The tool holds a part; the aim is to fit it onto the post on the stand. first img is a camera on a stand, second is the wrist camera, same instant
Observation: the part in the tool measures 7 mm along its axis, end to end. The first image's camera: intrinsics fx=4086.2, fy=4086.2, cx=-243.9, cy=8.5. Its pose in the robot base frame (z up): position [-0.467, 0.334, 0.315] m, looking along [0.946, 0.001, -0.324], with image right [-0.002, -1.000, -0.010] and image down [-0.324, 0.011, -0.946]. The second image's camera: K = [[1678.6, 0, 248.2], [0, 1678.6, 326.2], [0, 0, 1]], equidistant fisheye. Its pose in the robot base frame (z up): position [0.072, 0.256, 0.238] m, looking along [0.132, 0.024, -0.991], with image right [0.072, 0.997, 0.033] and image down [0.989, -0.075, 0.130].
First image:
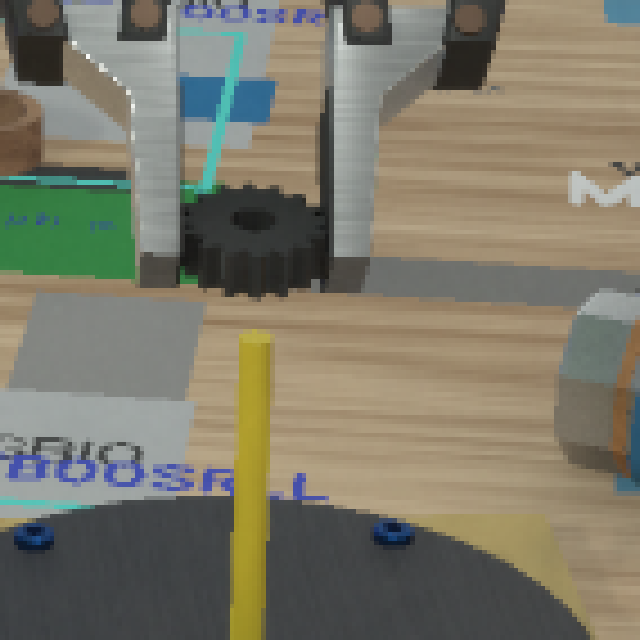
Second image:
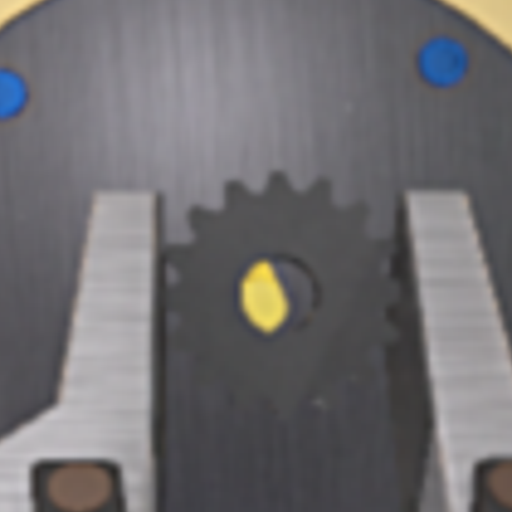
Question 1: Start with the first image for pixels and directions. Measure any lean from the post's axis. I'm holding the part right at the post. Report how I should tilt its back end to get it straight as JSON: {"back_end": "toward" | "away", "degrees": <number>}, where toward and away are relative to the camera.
{"back_end": "away", "degrees": 8}
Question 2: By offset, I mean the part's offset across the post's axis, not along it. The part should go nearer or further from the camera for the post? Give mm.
Further, 2.6 mm.
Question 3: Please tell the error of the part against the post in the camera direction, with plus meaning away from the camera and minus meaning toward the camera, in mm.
-2.6 mm
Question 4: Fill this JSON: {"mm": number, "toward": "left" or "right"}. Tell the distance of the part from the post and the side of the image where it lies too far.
{"mm": 1.0, "toward": "left"}
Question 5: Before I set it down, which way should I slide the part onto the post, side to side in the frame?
Right
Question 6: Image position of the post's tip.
[256, 336]
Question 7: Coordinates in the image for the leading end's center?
[251, 262]
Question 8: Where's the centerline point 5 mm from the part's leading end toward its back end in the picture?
[253, 232]
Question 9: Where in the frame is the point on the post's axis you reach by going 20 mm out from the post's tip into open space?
[260, 211]
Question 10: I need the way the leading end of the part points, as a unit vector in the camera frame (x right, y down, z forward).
[0.01, 0.89, 0.45]
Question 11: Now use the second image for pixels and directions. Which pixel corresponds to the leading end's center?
[277, 296]
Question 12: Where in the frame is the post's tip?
[259, 306]
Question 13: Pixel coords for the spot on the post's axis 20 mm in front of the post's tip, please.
[268, 333]
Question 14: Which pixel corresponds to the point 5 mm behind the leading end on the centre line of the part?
[280, 294]
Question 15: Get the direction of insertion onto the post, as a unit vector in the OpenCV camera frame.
[-0.03, -0.13, 0.99]
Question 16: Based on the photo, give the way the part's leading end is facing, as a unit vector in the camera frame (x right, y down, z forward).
[-0.03, 0.01, 1.00]
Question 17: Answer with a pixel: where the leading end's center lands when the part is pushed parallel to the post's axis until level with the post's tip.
[271, 281]
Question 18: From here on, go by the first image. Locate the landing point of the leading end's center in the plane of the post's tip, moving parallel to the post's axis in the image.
[249, 343]
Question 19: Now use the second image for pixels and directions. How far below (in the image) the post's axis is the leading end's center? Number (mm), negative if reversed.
-2.5
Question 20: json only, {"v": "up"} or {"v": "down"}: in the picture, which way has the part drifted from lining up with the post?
{"v": "up"}
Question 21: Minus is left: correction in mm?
-1.2 mm
